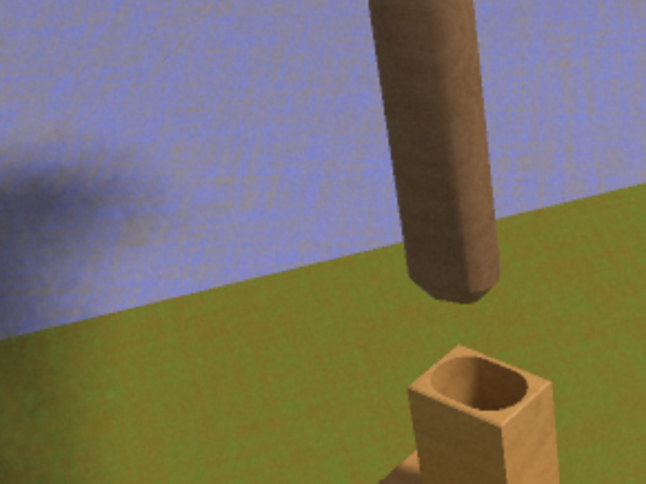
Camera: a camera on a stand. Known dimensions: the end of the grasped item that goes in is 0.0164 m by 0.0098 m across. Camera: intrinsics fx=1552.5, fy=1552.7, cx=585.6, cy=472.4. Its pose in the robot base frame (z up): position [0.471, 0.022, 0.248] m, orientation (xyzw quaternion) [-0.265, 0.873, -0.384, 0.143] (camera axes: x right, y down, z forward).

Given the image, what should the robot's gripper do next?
Turn the grasped item 16 deg clockwise, as seen from its top. Move the grasped item 2.0 mm right and 5.3 mm away from the camera. Then push it straight in.
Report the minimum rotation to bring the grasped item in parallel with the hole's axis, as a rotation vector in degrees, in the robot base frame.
[0, 0, 0]
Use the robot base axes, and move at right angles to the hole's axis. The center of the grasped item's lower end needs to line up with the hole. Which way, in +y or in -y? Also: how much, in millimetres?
5.3 mm -y
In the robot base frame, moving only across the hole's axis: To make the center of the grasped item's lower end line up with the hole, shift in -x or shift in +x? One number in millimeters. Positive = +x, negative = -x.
2.1
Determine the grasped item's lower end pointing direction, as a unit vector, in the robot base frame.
[0.00, 0.00, -1.00]
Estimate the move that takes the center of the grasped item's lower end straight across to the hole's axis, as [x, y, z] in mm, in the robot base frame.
[2.1, -5.3, 0.0]
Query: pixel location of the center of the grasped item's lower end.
[456, 292]
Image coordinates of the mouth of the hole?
[479, 383]
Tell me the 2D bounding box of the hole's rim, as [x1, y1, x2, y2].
[430, 356, 527, 410]
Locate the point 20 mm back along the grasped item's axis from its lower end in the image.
[444, 191]
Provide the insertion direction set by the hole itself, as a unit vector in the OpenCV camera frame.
[0.05, 0.75, 0.66]
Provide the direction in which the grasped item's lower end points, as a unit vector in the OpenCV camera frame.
[0.05, 0.75, 0.66]
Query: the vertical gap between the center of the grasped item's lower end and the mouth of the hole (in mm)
24.3
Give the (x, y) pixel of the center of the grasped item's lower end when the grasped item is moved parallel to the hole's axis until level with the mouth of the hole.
[470, 402]
